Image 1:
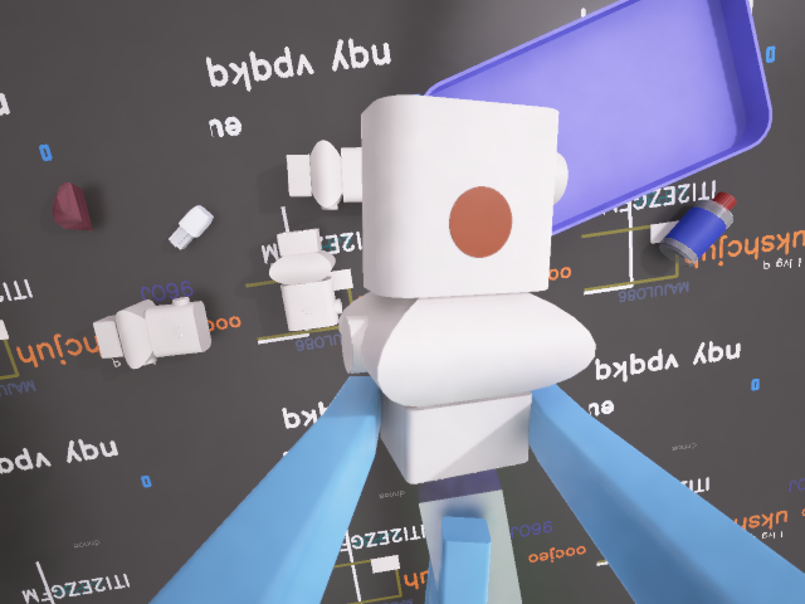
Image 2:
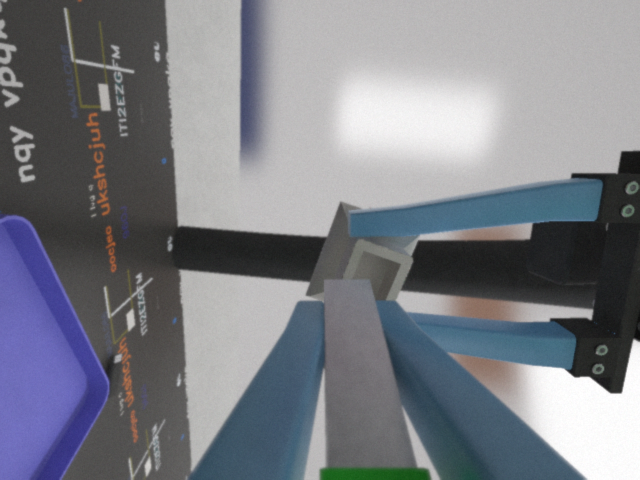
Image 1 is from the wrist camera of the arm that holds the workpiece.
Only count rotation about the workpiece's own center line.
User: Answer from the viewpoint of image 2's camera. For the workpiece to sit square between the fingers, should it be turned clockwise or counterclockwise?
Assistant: counterclockwise
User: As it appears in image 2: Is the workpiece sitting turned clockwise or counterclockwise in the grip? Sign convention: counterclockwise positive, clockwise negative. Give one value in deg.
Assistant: -19.9
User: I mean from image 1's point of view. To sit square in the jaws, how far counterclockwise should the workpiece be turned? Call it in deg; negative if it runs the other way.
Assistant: -19.9
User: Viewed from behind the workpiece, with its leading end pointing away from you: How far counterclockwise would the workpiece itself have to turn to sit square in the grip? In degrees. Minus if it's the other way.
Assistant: -19.9
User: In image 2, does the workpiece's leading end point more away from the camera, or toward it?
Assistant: toward
